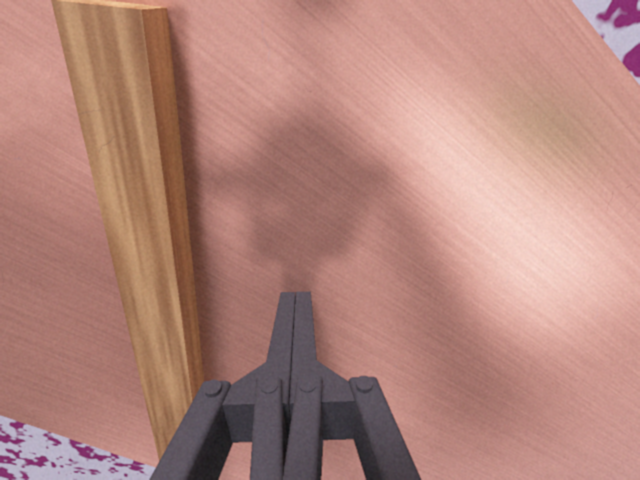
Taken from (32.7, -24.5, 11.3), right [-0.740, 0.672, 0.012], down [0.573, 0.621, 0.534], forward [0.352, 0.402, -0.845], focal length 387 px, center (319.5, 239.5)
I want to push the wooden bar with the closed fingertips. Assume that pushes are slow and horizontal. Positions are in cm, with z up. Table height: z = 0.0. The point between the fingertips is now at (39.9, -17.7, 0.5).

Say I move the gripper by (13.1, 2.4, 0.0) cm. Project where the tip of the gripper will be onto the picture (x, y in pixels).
(146, 464)

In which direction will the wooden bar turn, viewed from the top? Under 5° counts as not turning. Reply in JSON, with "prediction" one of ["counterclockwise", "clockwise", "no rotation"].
{"prediction": "clockwise"}
